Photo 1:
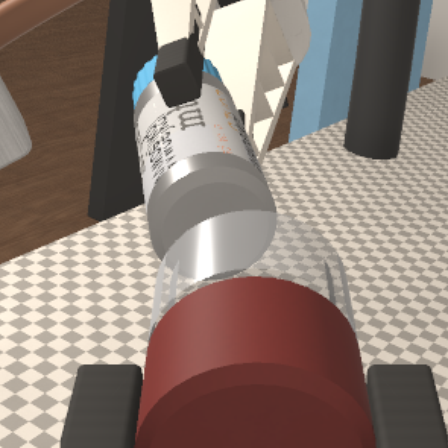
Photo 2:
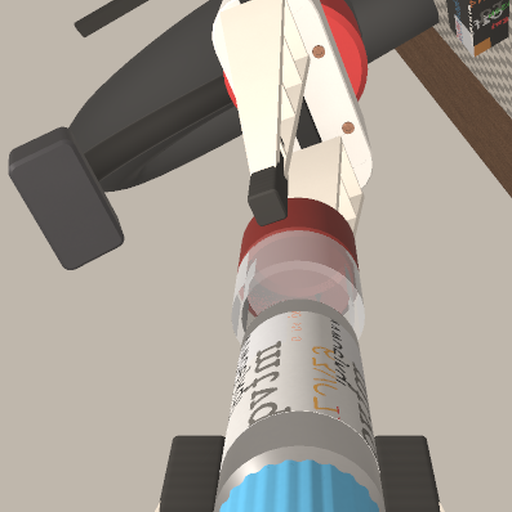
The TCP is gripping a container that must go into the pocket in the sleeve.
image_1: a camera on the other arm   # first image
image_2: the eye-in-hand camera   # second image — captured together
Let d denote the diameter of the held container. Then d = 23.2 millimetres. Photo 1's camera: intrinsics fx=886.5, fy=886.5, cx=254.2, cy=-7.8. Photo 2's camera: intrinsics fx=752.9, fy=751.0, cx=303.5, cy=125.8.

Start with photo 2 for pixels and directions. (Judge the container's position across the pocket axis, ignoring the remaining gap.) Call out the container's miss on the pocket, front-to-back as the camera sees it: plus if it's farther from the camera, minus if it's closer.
-7 mm
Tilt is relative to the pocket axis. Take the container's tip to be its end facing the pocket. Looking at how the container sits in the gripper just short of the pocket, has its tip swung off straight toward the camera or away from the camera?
Its tip has swung 10.4° away from the camera.
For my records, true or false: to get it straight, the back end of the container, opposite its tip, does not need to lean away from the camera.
False
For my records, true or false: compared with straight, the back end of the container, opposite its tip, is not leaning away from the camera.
True
